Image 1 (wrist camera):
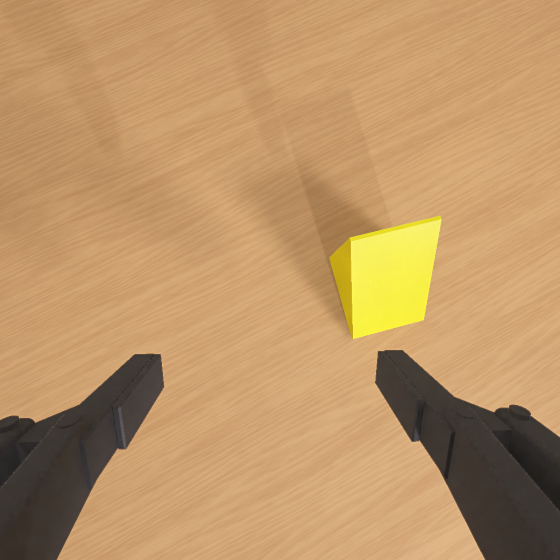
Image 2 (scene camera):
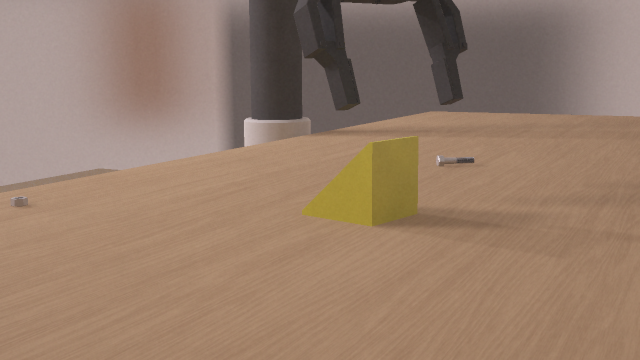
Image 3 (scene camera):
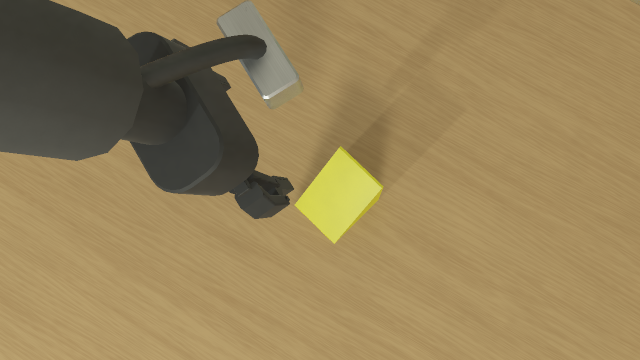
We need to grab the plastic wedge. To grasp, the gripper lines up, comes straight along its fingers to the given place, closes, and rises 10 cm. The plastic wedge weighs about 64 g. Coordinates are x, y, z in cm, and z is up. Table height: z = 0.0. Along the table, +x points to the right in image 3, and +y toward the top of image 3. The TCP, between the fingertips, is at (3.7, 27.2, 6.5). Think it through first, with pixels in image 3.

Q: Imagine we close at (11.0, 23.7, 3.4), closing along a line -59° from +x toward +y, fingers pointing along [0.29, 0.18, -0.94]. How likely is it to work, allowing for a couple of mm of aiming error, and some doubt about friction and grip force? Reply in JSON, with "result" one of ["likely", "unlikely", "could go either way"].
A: Open fingertips: (315, 146) and (371, 234)
Their height above the table: 3.4 cm
Way in: clear.
The fingers overlap it by 0.5 cm from their tips.
They meet a corner or a slope.
That's too steep for friction to hold.
Answer: {"result": "unlikely"}
